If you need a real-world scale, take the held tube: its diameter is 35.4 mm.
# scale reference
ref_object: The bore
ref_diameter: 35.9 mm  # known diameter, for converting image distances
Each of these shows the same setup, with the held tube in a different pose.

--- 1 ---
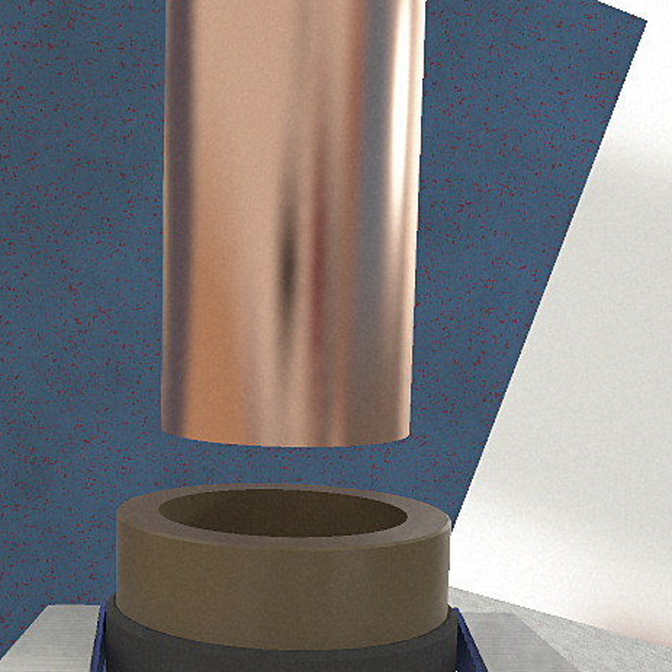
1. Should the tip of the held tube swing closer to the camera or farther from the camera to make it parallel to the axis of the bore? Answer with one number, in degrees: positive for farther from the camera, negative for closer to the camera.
0.0
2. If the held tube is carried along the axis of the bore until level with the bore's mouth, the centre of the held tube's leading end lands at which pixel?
(281, 510)
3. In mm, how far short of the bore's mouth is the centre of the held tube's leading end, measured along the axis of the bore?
11.9 mm

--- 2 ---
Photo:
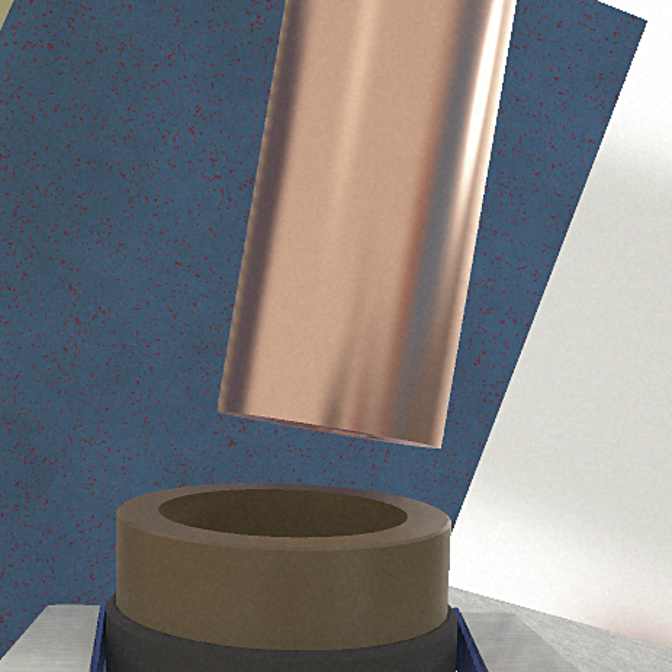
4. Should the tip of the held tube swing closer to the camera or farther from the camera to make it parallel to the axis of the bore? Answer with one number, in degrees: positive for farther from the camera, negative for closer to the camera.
8.6
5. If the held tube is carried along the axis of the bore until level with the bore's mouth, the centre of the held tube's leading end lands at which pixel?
(325, 491)
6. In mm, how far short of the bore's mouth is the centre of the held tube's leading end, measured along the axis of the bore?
9.8 mm

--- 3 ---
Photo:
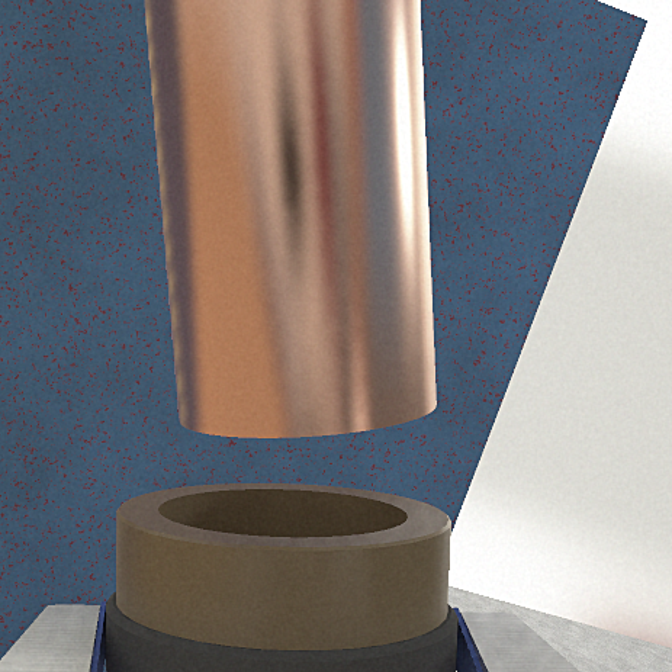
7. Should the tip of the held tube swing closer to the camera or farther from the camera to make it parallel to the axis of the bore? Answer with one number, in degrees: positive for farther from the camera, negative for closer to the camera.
-4.4
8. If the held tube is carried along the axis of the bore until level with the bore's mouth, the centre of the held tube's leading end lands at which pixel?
(303, 519)
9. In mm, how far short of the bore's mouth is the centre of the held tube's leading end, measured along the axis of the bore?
15.3 mm

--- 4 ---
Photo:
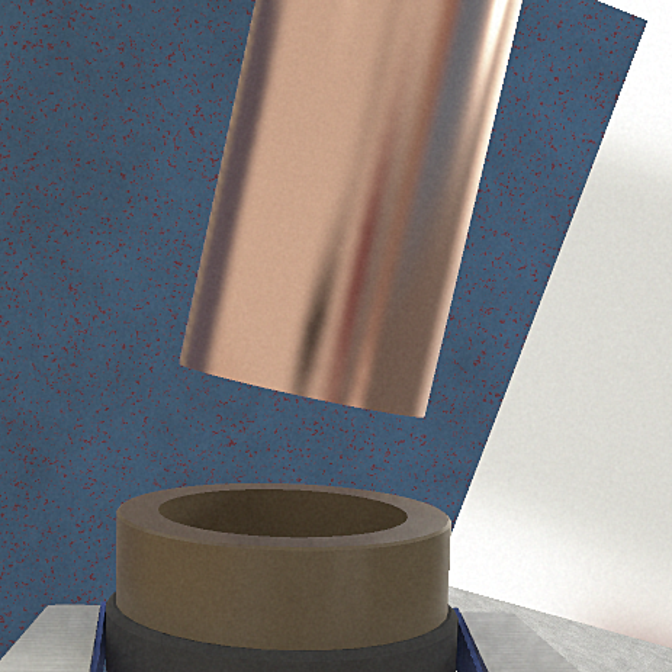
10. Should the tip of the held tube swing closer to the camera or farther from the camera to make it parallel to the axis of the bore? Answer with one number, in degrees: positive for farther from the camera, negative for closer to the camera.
2.5
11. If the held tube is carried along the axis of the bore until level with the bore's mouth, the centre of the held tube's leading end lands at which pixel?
(297, 512)
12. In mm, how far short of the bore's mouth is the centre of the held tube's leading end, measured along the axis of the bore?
17.9 mm

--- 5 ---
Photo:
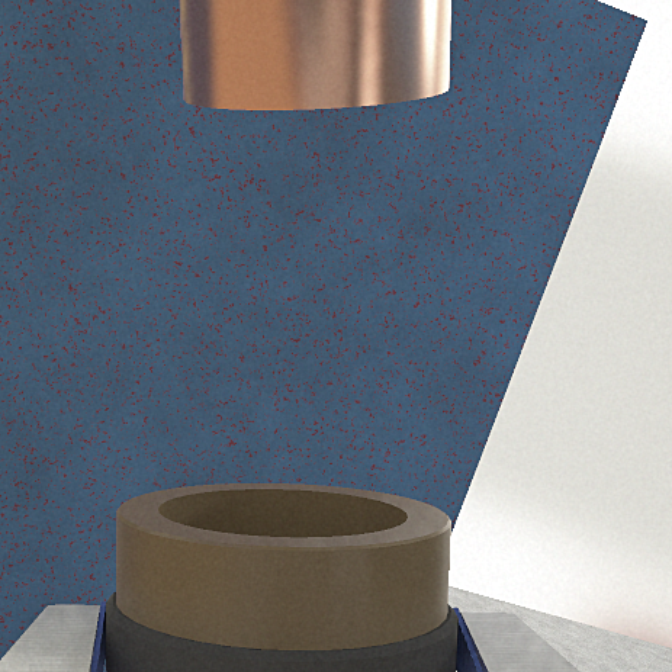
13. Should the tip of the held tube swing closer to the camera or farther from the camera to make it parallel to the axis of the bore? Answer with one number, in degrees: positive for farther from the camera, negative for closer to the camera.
-14.2
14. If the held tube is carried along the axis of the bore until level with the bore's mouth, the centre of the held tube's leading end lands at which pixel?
(303, 517)
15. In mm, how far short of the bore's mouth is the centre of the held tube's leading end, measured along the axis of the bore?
58.4 mm

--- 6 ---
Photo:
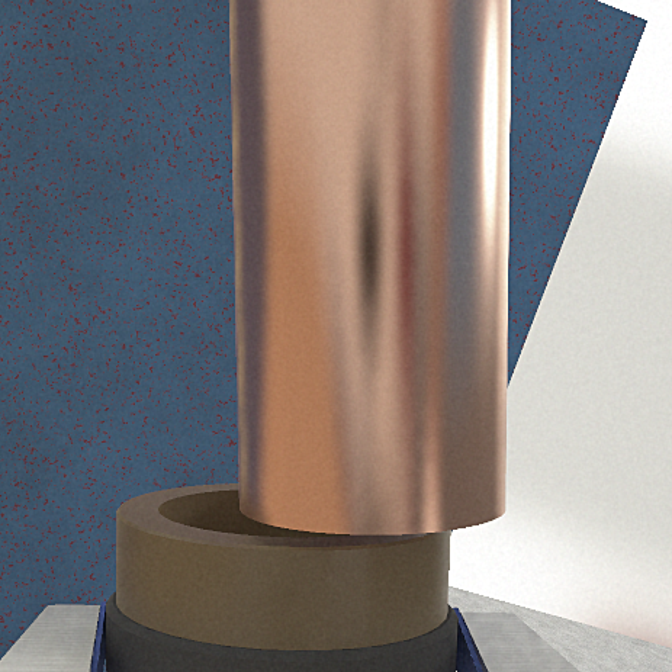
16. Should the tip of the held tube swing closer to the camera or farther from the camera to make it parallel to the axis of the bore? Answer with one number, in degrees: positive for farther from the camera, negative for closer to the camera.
-0.8
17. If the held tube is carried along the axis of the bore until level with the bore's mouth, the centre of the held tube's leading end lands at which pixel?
(369, 528)
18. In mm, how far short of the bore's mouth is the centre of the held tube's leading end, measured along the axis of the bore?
3.1 mm

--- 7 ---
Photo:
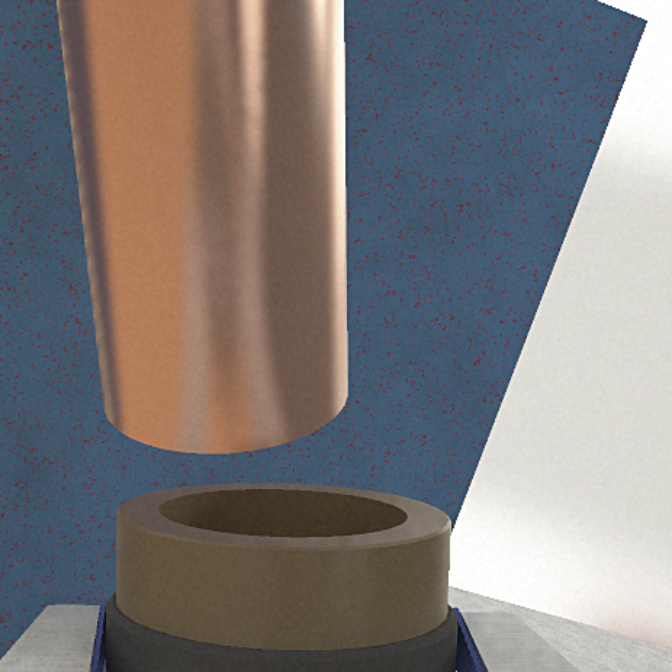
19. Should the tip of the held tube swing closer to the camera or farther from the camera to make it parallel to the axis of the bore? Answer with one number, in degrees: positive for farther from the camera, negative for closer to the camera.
-21.3
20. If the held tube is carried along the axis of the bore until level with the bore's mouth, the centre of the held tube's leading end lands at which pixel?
(222, 507)
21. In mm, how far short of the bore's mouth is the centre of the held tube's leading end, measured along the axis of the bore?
16.8 mm
